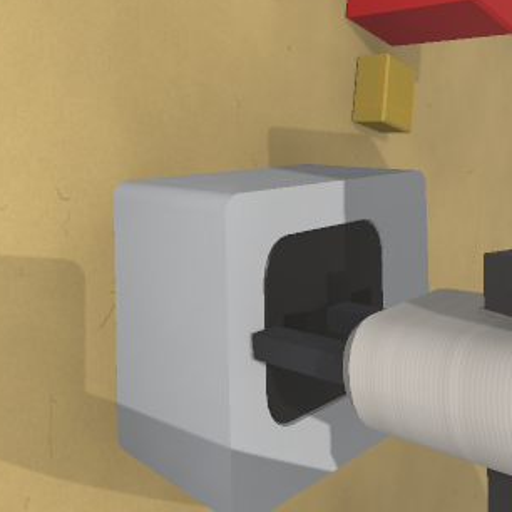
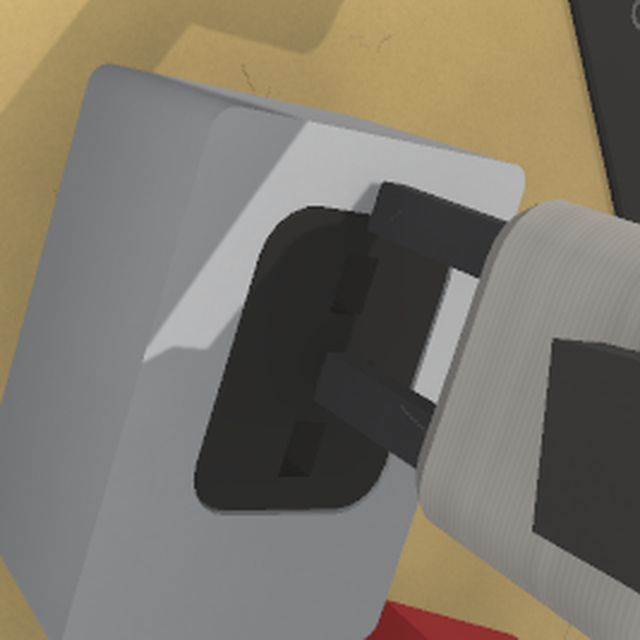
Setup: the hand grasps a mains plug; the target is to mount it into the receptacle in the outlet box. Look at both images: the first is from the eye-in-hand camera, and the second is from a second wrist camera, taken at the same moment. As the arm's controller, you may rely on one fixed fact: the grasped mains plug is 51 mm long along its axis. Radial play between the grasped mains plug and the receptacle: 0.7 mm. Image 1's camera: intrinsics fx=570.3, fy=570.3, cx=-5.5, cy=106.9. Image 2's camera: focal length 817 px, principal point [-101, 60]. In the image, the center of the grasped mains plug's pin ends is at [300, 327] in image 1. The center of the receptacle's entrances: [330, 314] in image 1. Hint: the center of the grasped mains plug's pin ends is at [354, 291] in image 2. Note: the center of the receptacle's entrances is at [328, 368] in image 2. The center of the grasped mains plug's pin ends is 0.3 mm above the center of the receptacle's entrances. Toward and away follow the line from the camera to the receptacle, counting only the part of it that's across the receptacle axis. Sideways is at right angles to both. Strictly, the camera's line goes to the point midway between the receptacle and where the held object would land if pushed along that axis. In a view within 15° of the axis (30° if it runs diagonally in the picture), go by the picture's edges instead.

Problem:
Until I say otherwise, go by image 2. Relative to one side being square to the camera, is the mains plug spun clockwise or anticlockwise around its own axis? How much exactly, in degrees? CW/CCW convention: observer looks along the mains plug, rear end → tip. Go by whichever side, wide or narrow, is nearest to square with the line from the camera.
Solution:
Anticlockwise, 15 degrees
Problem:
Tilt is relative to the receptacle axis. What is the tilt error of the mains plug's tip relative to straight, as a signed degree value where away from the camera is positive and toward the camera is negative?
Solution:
-5°
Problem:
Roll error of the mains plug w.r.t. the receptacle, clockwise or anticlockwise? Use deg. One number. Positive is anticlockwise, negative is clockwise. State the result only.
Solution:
0
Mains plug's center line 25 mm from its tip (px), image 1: [480, 367]
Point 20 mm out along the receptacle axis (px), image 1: [464, 351]
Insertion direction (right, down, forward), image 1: [-0.53, 0.03, 0.85]
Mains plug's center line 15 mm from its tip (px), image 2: [481, 355]
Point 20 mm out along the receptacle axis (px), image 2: [487, 473]
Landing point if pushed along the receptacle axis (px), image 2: [352, 289]
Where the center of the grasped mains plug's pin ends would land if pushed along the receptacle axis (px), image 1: [298, 327]
